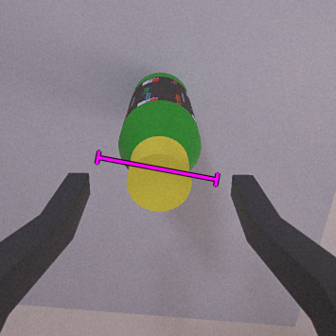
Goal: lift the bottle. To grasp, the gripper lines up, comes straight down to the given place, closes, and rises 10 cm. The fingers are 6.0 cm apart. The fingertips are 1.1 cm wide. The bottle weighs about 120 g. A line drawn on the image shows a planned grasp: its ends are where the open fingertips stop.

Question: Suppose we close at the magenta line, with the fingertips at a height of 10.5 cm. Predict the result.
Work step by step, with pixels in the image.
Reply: Open fingertips: (98, 157) and (216, 179)
Way in: clear.
The fingers overlap it by 2.2 cm from their tips.
Width at the pads: 2.8 cm
Once gripped, the pads press on it head-on.
Weight: about 120 g
Center of mass: (160, 124), 0.4 cm horizontally from the middle of where it's gripped
The pads can hold that.
Answer: It's held firmly, and lifts cleanly.
